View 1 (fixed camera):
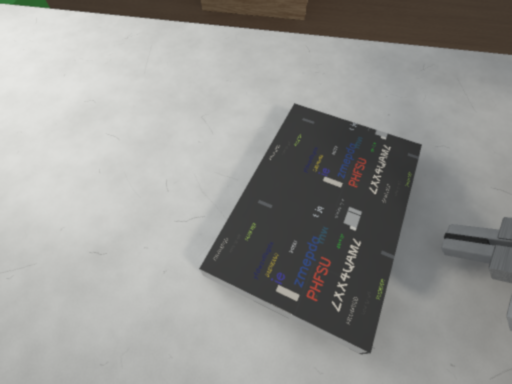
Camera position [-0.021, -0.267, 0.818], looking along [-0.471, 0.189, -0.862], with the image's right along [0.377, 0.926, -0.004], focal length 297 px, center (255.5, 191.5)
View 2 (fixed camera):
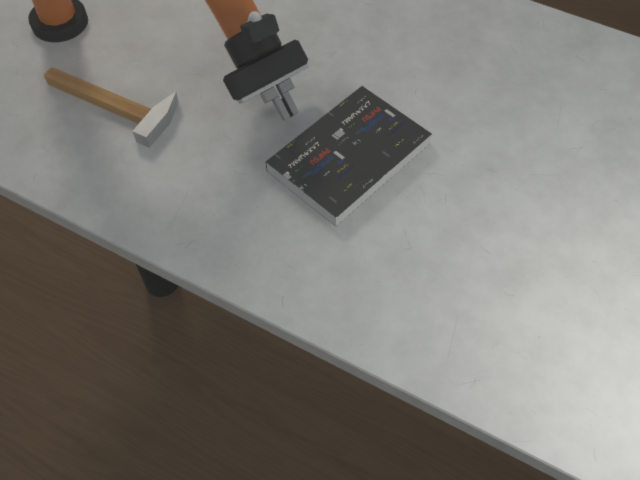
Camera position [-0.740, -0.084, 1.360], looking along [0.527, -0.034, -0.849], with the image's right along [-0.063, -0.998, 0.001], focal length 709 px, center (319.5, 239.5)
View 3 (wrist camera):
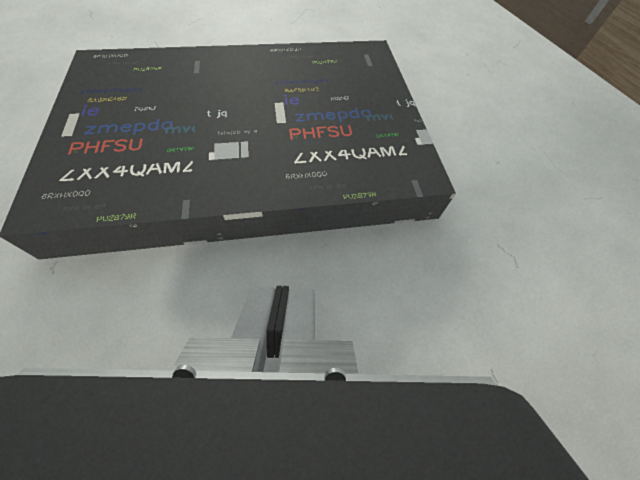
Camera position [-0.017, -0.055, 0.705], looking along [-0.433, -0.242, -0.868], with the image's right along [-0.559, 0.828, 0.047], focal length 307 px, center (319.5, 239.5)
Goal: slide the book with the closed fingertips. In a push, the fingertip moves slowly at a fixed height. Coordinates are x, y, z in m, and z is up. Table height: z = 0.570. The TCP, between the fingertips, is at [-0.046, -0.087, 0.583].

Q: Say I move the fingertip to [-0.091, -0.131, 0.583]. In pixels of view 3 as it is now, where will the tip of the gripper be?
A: [267, 179]

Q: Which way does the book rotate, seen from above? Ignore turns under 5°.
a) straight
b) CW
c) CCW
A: a

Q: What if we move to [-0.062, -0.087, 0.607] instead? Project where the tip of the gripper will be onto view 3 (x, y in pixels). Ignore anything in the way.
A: [305, 241]

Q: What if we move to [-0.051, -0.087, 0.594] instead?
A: [289, 278]

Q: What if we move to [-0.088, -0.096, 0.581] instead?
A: [319, 220]

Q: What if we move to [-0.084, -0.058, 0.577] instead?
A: [383, 271]
